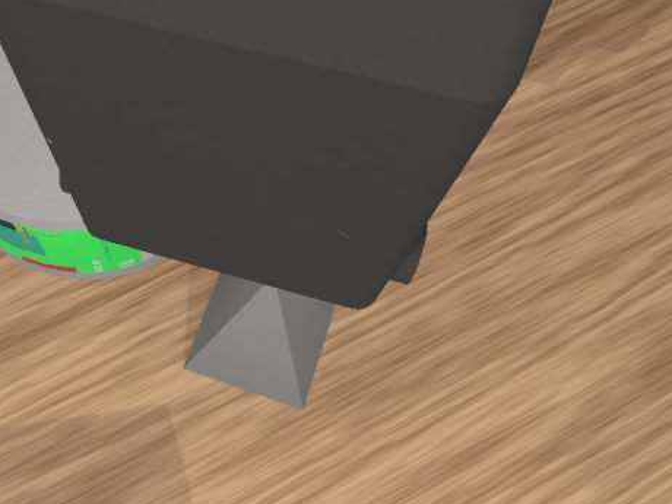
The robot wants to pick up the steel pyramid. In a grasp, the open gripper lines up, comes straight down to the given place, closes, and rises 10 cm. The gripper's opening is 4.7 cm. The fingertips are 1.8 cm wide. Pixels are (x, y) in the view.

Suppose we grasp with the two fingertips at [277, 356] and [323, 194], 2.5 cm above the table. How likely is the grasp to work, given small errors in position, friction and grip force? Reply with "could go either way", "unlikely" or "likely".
could go either way
